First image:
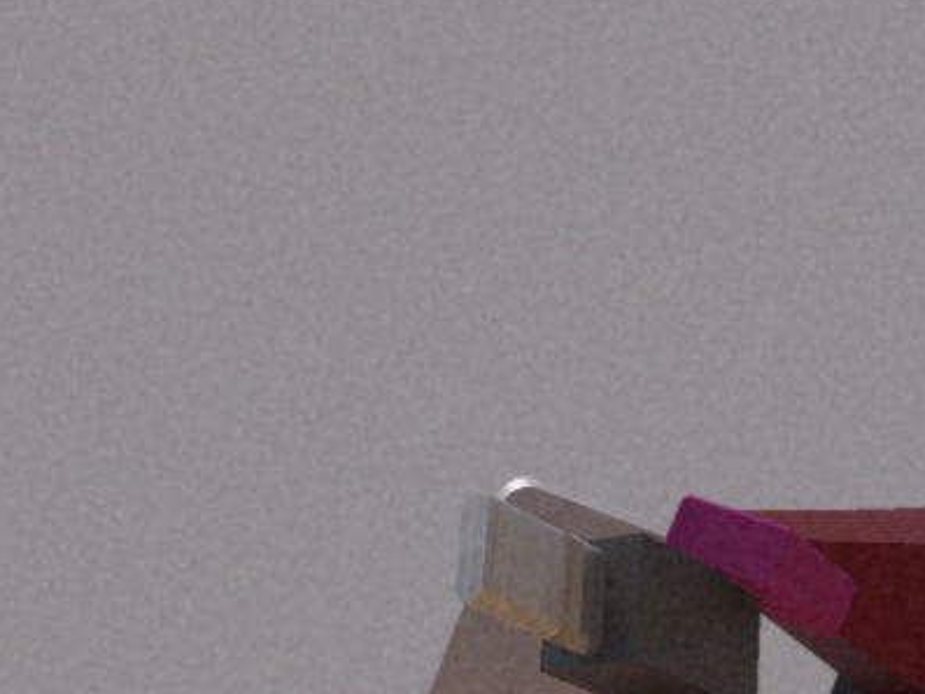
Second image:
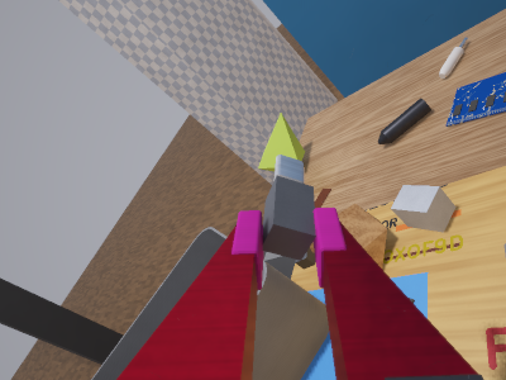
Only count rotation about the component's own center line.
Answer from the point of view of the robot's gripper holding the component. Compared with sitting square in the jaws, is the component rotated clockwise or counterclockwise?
Clockwise
